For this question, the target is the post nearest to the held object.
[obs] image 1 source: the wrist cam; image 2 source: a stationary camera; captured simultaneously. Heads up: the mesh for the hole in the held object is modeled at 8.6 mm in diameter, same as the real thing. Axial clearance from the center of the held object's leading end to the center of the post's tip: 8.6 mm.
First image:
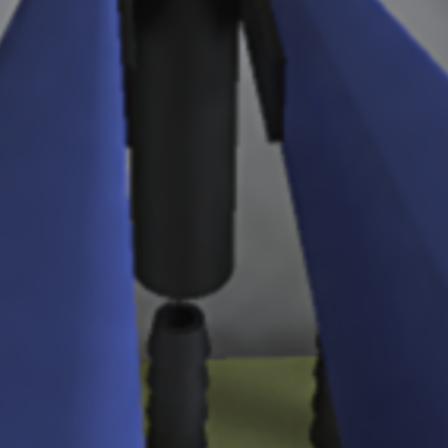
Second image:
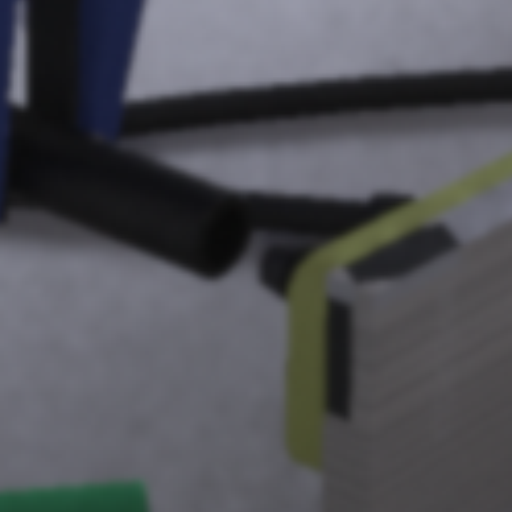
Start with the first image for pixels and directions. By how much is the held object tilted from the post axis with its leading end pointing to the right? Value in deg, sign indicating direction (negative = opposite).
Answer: 1
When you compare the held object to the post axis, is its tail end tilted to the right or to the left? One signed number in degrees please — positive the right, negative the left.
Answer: -1
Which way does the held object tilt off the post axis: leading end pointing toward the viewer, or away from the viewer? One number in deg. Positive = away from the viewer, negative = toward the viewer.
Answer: 2
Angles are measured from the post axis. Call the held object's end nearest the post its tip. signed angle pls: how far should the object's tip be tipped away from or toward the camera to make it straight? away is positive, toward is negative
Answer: -2°
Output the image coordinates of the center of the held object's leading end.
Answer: [182, 266]
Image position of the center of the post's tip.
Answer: [179, 317]
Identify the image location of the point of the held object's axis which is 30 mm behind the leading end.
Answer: [184, 52]
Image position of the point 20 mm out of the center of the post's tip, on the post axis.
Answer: [182, 179]
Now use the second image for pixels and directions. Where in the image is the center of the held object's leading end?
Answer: [225, 237]
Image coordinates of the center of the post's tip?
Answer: [273, 265]
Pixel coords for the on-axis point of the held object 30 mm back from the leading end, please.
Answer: [61, 169]
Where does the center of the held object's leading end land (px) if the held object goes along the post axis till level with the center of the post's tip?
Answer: [273, 255]
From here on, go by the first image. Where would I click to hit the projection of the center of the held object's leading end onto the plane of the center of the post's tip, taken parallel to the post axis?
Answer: [181, 324]
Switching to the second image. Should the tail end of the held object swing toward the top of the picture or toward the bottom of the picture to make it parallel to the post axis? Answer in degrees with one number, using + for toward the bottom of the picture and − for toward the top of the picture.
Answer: 1
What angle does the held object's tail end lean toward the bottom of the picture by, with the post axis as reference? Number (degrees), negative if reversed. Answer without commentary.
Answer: -1
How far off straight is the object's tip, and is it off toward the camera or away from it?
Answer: 2°, away from the camera
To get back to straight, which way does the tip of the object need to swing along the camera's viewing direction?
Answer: Toward the camera
